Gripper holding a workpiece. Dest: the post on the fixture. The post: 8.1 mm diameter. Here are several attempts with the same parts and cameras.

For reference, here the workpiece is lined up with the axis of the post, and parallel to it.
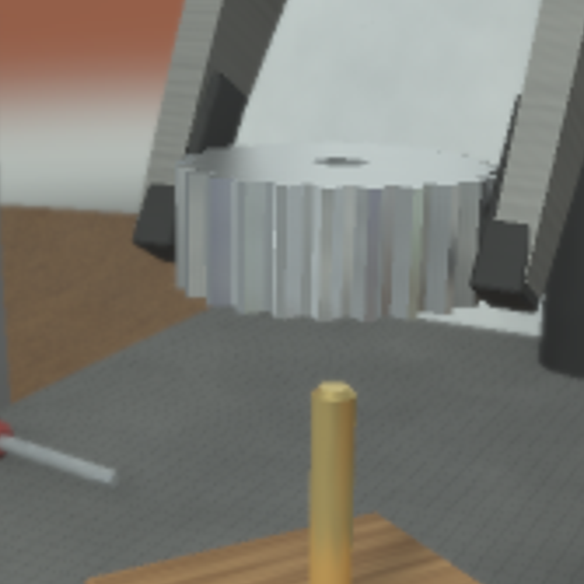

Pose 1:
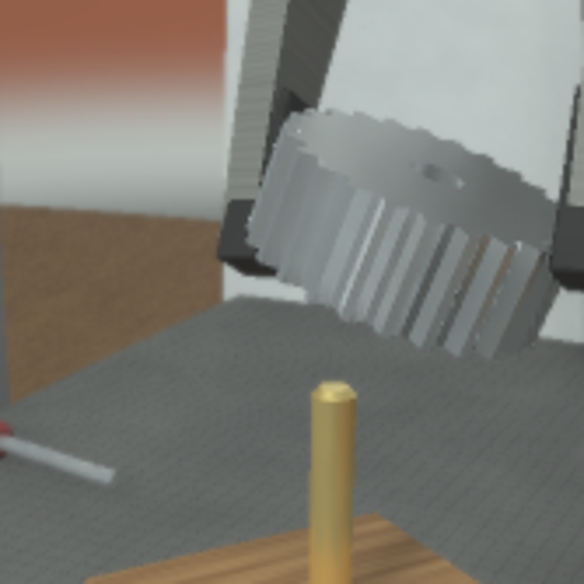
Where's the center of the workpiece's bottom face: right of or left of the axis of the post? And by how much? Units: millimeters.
right, 10.0 mm
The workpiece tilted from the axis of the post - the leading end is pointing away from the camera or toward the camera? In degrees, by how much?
away, 9 degrees
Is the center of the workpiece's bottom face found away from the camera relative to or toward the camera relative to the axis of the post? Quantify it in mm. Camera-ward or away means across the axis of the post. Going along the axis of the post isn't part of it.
away, 7.3 mm
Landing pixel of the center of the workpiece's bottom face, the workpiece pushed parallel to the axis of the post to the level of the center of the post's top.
(390,375)

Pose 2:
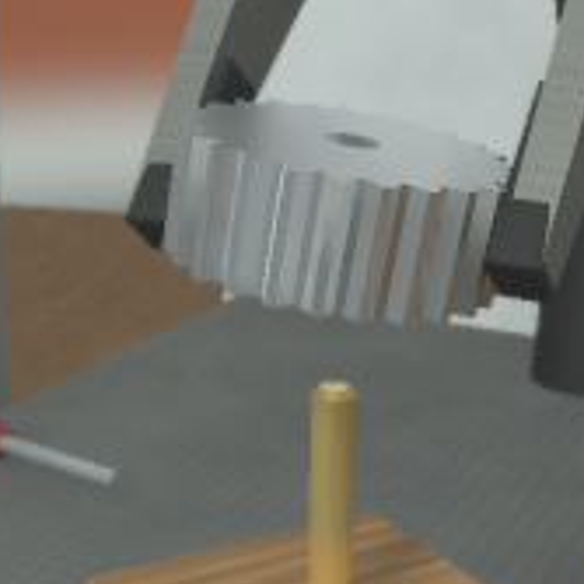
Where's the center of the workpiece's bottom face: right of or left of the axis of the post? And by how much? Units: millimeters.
left, 1.1 mm
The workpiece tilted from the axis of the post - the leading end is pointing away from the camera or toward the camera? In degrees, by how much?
away, 5 degrees
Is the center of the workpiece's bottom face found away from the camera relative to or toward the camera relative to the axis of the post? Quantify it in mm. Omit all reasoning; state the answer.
toward, 9.9 mm
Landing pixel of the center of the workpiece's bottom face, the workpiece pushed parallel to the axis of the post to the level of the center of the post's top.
(327,404)

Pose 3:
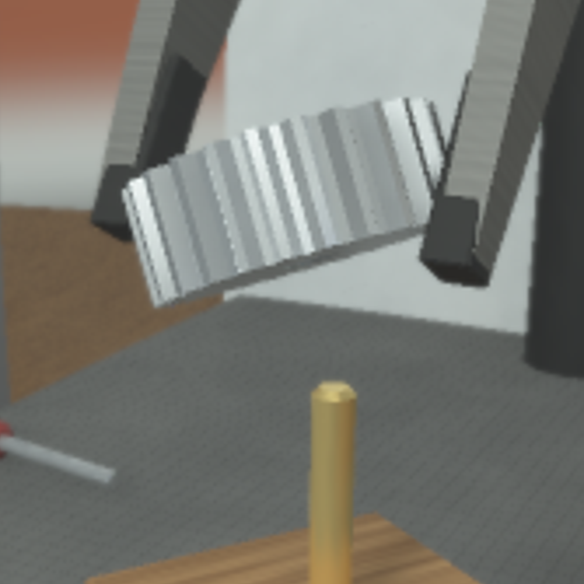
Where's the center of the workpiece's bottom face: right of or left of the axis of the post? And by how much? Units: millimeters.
left, 4.8 mm
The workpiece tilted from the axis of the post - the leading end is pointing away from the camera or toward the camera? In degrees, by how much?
toward, 16 degrees
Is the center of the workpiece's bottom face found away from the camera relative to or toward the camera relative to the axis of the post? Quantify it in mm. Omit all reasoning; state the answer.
toward, 0.2 mm
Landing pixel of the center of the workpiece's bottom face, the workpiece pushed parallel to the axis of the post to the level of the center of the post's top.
(307,386)

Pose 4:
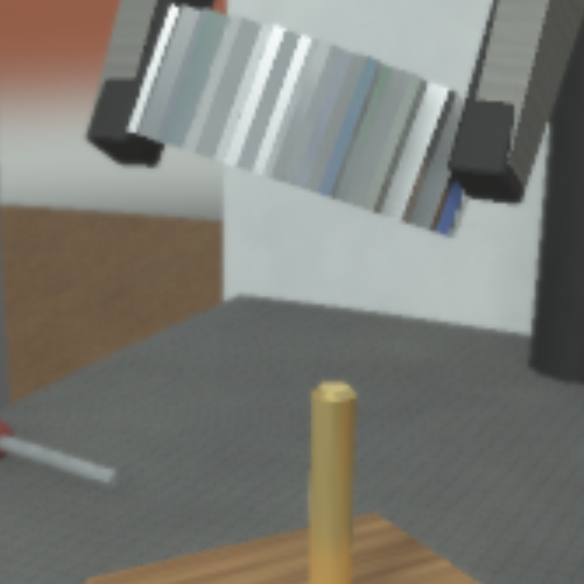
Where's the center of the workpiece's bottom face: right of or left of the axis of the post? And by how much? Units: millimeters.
left, 8.0 mm
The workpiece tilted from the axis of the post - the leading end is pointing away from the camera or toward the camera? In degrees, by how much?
toward, 8 degrees
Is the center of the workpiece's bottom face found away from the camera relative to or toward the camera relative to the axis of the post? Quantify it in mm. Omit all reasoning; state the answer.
toward, 10.7 mm
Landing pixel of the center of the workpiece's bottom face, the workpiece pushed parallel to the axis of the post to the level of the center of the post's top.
(287,405)

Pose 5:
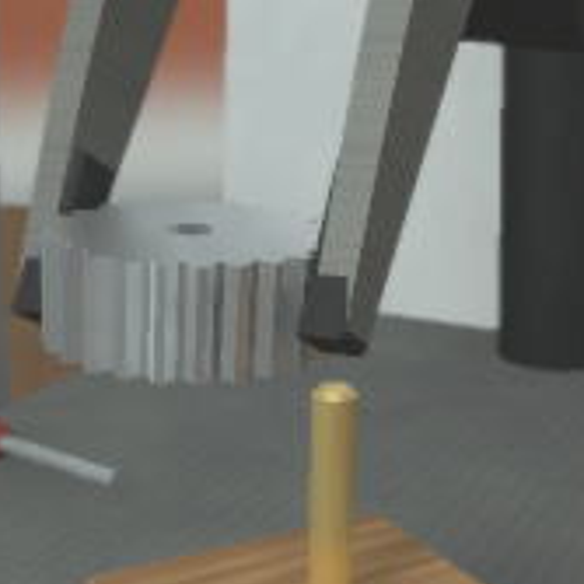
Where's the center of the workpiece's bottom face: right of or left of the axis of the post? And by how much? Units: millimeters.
left, 27.0 mm
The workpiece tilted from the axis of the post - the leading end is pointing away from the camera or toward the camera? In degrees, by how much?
away, 2 degrees
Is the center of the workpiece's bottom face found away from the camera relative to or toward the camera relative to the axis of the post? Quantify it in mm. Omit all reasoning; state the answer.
away, 19.4 mm
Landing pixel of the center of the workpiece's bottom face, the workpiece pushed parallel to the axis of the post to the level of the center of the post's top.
(187,355)

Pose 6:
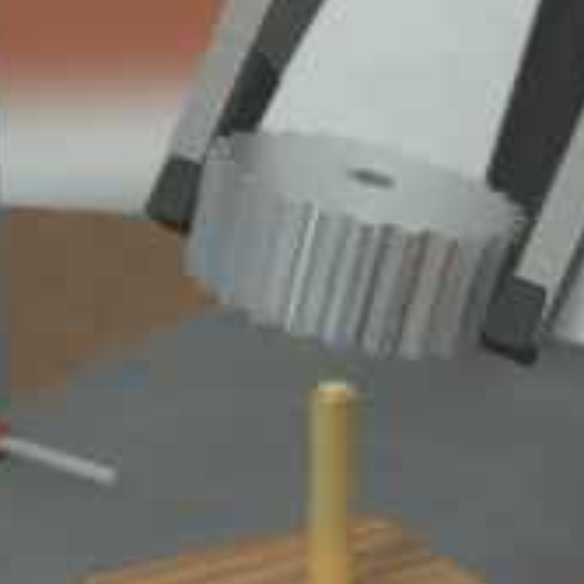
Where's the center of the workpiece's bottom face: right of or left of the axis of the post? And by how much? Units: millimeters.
right, 0.9 mm
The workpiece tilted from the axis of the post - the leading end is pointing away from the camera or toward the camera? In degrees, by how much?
away, 6 degrees
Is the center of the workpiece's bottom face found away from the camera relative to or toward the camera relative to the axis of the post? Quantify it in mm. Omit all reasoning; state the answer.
away, 1.8 mm
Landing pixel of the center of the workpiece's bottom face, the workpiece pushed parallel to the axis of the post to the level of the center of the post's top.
(339,383)

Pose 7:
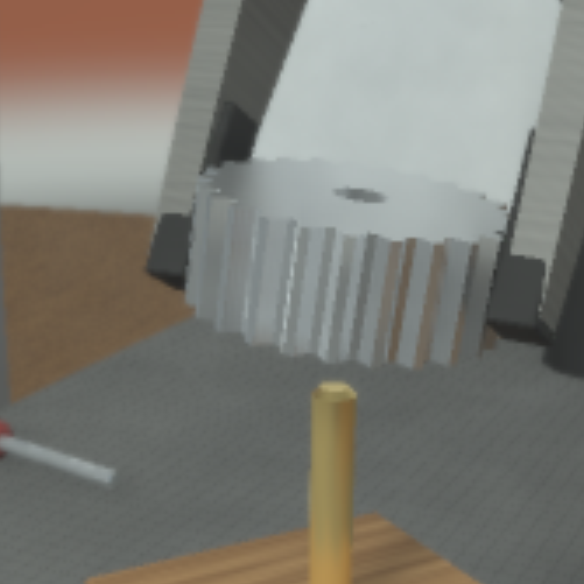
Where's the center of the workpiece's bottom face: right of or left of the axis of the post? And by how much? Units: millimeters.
right, 1.3 mm
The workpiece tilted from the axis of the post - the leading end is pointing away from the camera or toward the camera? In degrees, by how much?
away, 3 degrees
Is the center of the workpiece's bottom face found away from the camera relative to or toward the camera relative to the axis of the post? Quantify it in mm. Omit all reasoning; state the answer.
away, 0.3 mm
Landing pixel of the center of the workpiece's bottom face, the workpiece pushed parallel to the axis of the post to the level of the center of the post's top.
(341,386)
